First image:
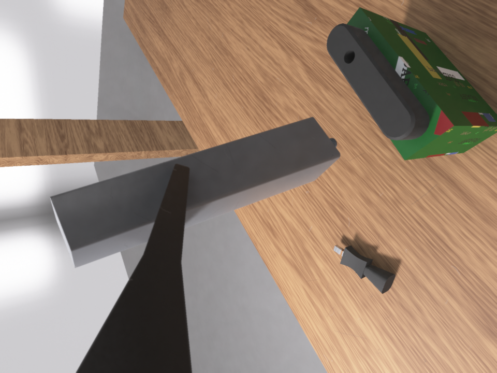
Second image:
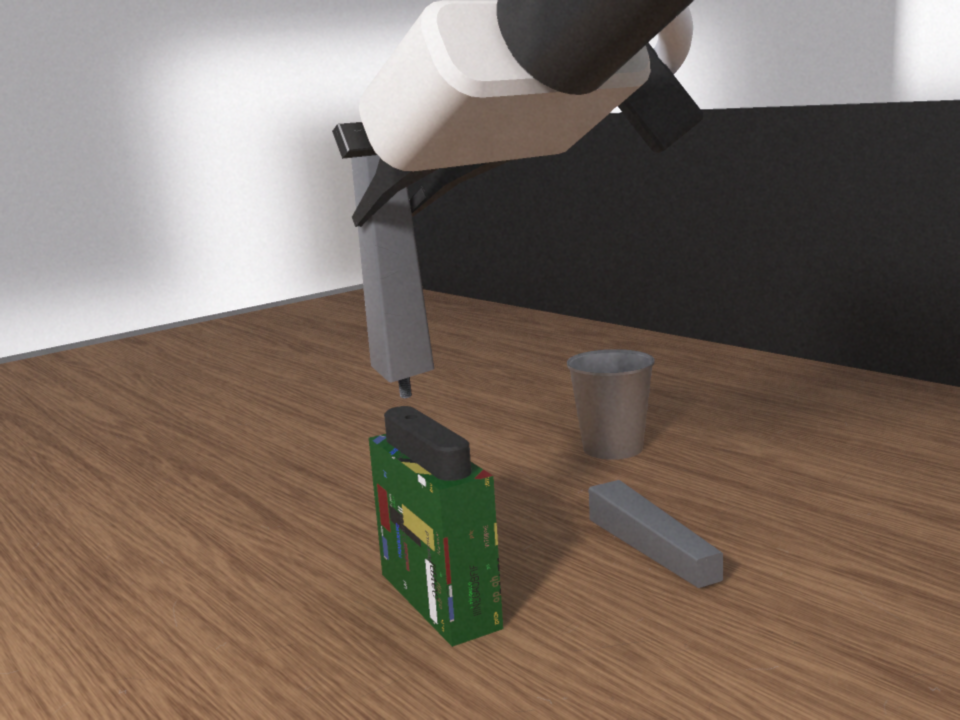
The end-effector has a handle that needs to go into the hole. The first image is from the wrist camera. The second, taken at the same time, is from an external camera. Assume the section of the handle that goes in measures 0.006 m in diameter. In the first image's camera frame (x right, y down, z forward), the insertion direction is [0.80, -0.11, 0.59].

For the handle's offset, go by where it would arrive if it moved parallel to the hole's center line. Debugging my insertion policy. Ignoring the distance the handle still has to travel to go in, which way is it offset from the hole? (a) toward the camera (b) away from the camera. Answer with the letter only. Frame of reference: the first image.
a
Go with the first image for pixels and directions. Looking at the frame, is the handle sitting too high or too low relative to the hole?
Too low
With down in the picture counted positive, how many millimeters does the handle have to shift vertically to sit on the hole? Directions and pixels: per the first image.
-45.6 mm
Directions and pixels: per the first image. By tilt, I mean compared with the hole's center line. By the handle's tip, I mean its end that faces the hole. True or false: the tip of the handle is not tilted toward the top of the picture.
False
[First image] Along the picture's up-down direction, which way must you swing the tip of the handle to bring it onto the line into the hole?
Downward
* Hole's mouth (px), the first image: [349, 56]
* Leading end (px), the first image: [332, 143]
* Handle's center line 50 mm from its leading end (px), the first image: [259, 167]
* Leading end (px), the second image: [406, 395]
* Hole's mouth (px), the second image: [411, 416]
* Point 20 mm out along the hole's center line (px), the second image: [408, 381]
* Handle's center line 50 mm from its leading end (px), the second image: [394, 300]
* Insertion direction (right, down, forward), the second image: [0.06, 0.96, 0.27]
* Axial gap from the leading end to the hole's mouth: 27.7 mm
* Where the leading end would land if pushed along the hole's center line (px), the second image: [410, 449]
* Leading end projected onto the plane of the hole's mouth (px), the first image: [363, 141]
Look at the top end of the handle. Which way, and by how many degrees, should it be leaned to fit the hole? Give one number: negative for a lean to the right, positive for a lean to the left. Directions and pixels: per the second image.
-2°
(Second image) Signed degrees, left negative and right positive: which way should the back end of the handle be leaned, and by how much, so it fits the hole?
+2°
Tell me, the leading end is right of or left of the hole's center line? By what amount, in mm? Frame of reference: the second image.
Left, 1.7 mm
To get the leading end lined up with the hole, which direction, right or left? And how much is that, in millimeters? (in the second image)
Right, 1.7 mm
